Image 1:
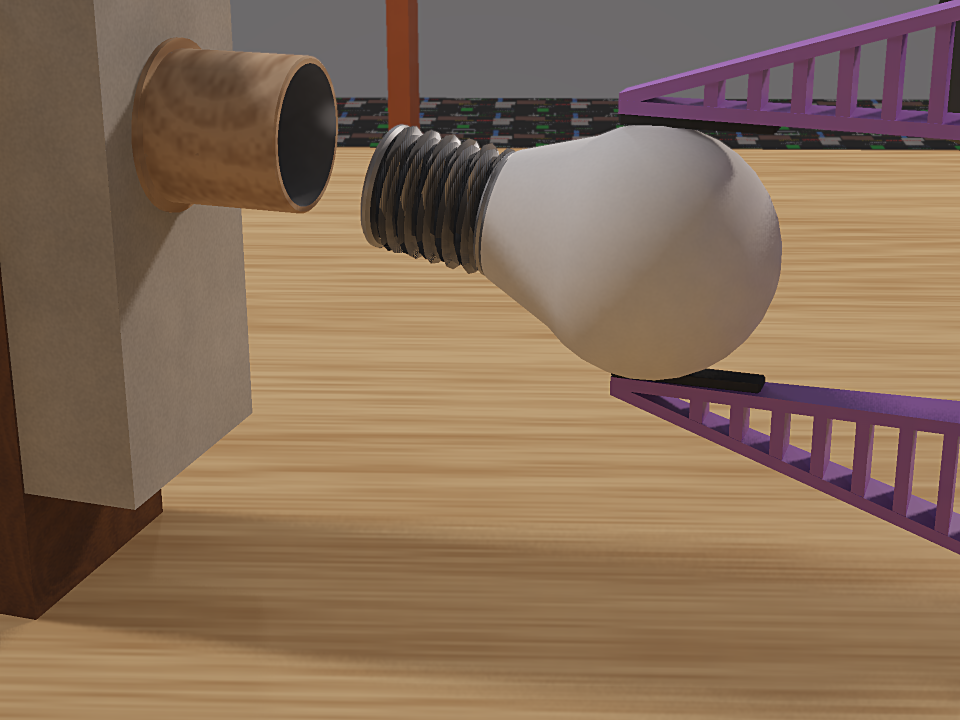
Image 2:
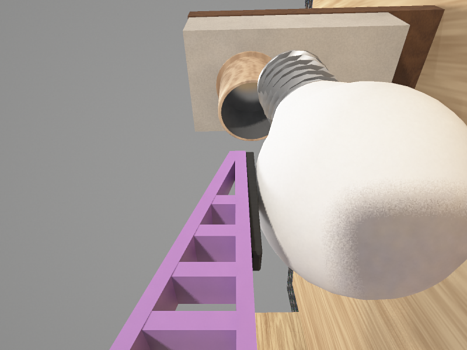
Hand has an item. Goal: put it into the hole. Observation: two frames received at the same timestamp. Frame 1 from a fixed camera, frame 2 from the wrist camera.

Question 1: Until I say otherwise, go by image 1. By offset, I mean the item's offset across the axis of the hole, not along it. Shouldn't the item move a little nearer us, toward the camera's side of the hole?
Yes
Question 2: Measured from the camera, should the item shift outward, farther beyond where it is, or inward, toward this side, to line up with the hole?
Inward
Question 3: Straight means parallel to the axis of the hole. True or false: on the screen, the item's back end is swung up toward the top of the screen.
False
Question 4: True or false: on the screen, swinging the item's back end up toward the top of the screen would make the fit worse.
False
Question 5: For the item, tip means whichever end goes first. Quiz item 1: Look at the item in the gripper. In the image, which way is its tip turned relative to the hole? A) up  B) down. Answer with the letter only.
A
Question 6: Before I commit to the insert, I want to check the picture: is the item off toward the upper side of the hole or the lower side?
It's off toward the lower side in the picture.
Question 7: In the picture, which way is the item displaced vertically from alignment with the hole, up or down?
Down
